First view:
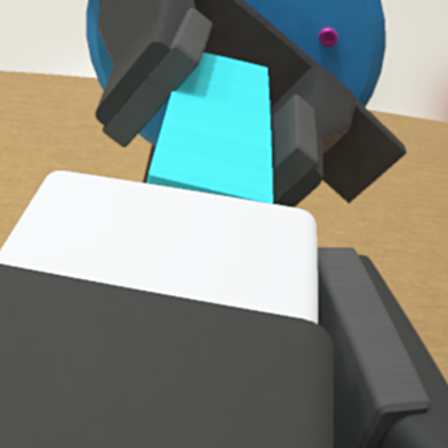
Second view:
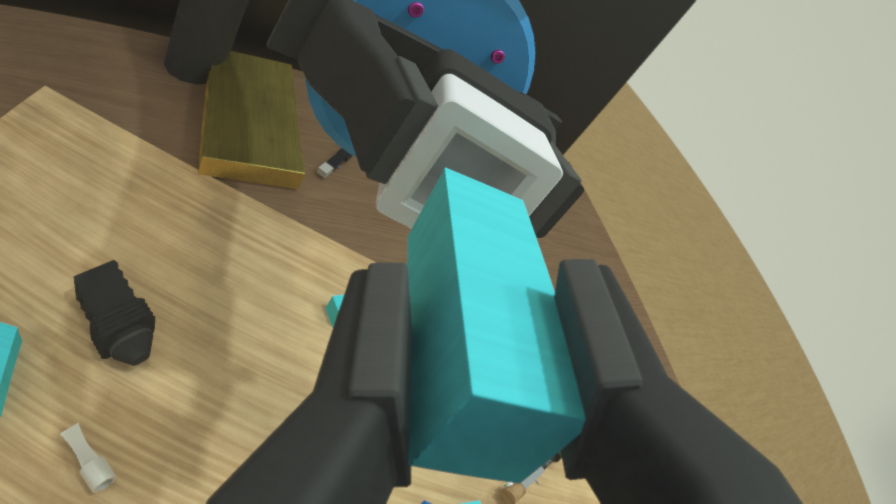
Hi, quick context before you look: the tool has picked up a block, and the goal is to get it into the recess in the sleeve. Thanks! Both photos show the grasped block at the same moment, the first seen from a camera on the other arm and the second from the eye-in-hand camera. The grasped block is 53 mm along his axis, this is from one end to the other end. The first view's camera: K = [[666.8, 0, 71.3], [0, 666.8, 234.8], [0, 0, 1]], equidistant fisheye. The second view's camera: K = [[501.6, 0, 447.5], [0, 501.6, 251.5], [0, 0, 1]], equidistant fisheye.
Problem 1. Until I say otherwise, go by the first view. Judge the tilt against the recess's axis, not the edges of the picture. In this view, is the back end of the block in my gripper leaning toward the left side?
Yes
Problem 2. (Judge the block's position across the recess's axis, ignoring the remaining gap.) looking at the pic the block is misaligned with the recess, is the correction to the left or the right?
to the left
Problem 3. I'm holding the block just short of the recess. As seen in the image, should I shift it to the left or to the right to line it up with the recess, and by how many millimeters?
To the left, 2 mm
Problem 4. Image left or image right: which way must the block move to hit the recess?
Image left
